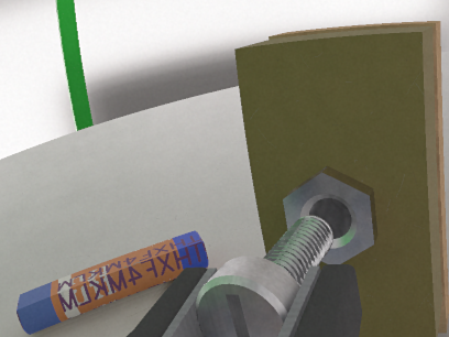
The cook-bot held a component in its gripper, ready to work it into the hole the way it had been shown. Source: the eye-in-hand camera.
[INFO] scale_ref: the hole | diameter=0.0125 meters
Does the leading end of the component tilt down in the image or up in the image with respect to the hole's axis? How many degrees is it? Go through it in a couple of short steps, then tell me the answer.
Leading end at [313, 234]
30 mm back along its center line: [268, 292]
If it were straight, that would be at [276, 292]
The difference has a component of 0.3 px up in the image
At about 4.03 px/mm, that's 0.3 / 4.03 = 0.1 mm
Its tail end leans asin(0.1 / 30) = 0° that way
Answer: 0 deg
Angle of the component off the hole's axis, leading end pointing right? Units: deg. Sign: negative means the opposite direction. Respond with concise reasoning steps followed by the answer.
Leading end at [313, 234]
30 mm back along its center line: [268, 292]
If it were straight, that would be at [276, 292]
The difference has a component of 8.9 px left
At about 4.12 px/mm, that's 8.9 / 4.12 = 2.2 mm
Its tail end leans asin(2.2 / 30) = 4° that way, so its leading end points right
Answer: 4
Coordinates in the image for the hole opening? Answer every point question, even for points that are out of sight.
[328, 221]
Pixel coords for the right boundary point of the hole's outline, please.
[349, 221]
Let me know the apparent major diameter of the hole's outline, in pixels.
44
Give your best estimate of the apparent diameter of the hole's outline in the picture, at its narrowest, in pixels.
40
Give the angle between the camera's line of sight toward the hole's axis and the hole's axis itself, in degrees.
28
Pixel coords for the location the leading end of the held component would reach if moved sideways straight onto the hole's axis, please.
[320, 233]
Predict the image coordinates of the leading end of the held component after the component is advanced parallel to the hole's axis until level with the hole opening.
[321, 222]
